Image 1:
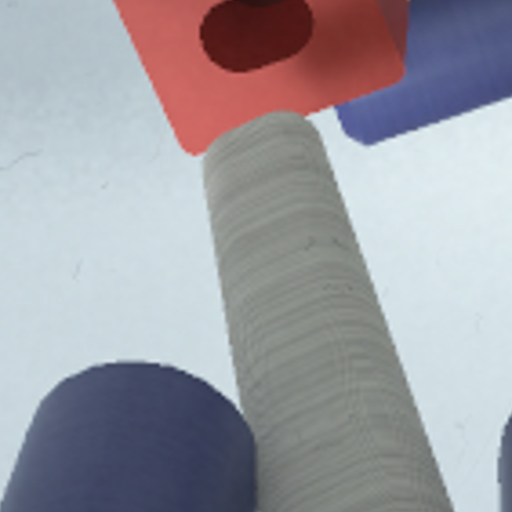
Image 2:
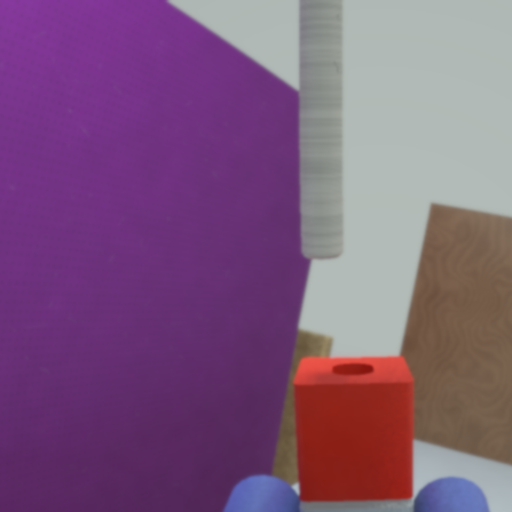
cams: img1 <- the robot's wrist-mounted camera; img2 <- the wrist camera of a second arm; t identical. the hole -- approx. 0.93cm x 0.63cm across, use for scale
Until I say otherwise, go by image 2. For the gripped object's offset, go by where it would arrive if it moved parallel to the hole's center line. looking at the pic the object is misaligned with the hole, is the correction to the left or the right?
to the right
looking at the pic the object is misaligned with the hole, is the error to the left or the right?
to the left
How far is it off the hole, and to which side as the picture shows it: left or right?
4.1 mm to the left
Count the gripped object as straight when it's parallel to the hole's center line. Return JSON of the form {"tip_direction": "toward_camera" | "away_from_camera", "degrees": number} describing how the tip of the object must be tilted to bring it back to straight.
{"tip_direction": "toward_camera", "degrees": 10.7}
